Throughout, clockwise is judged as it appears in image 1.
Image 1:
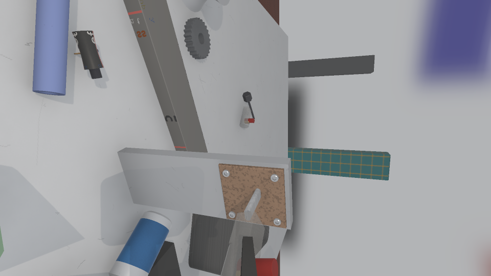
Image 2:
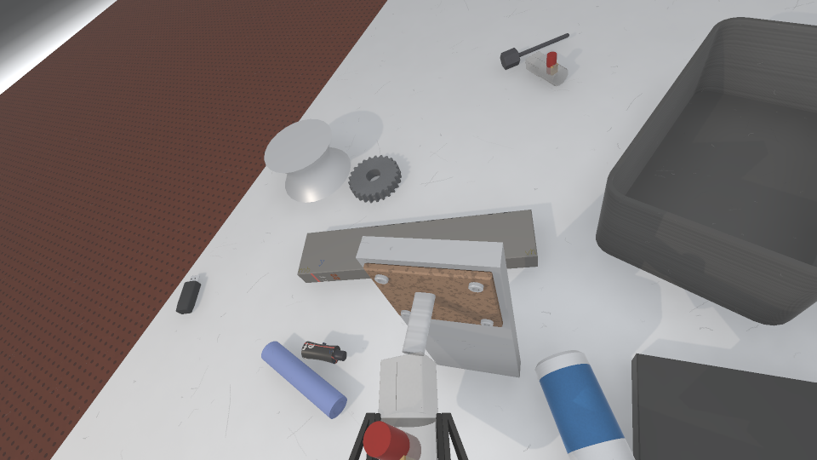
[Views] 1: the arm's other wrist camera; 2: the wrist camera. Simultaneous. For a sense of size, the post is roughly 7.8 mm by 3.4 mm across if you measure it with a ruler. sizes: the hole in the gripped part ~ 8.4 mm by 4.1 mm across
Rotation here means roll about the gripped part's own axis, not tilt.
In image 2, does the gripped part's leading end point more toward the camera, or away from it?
away
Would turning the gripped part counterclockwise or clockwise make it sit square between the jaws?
clockwise
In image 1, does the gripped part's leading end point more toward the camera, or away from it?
away
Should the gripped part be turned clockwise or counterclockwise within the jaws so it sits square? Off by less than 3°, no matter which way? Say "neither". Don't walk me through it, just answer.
clockwise
